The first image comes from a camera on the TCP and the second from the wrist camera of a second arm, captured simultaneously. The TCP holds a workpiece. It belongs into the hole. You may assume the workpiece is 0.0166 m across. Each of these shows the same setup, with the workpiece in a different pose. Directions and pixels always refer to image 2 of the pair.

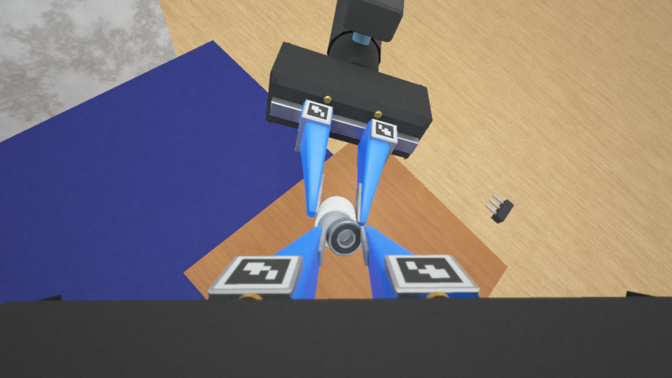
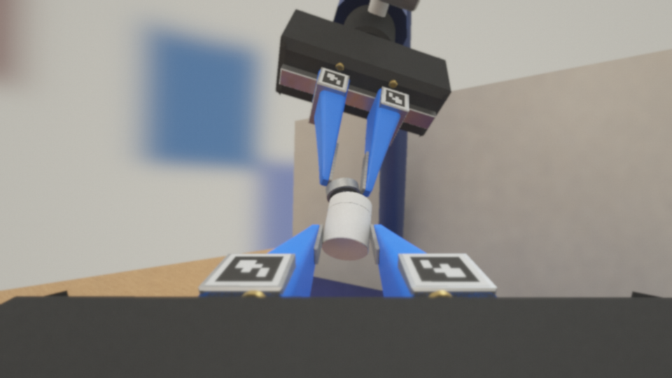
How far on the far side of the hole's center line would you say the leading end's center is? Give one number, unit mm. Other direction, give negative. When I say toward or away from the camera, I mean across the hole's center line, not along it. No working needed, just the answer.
0.6

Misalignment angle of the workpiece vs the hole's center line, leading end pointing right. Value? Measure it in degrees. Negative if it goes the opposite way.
15

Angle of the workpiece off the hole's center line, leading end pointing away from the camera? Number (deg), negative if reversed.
1

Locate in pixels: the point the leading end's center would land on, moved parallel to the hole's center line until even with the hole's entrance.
(342, 204)

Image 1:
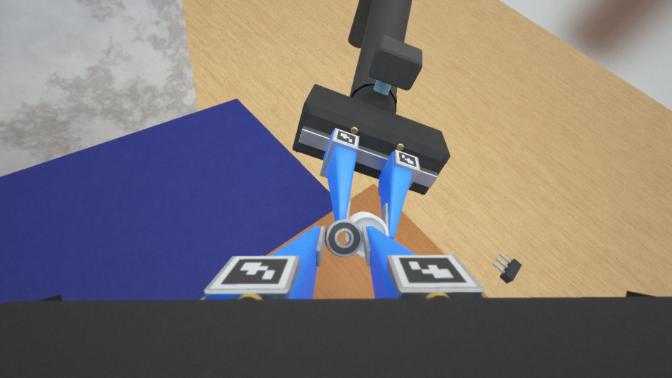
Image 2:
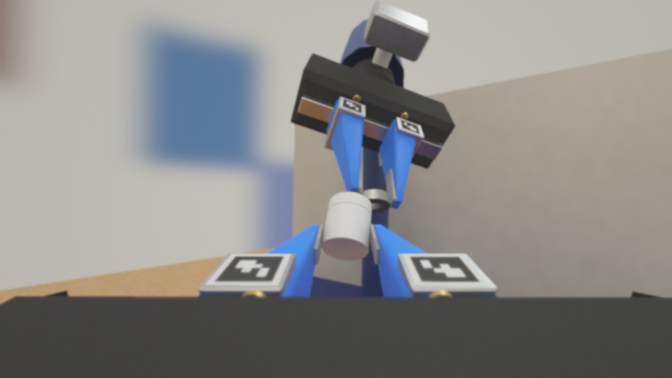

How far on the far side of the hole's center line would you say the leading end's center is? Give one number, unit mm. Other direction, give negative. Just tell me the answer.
3.9

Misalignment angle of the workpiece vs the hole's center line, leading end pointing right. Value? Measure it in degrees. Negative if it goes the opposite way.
6

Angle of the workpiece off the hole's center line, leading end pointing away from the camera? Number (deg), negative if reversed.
9

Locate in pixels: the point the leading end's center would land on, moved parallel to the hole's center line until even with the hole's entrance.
(373, 212)

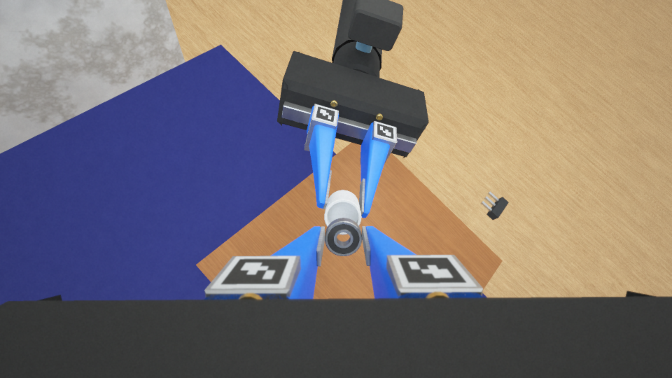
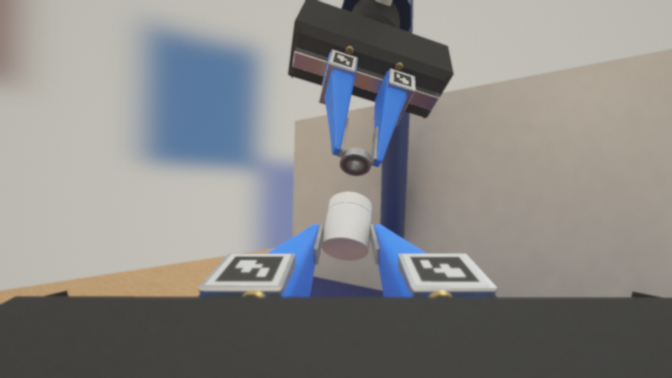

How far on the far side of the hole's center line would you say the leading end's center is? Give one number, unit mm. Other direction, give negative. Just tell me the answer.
0.2

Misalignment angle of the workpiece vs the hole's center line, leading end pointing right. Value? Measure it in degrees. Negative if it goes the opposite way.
0

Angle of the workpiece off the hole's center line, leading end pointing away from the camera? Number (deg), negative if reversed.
0

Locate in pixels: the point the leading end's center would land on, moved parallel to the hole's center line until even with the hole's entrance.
(350, 205)
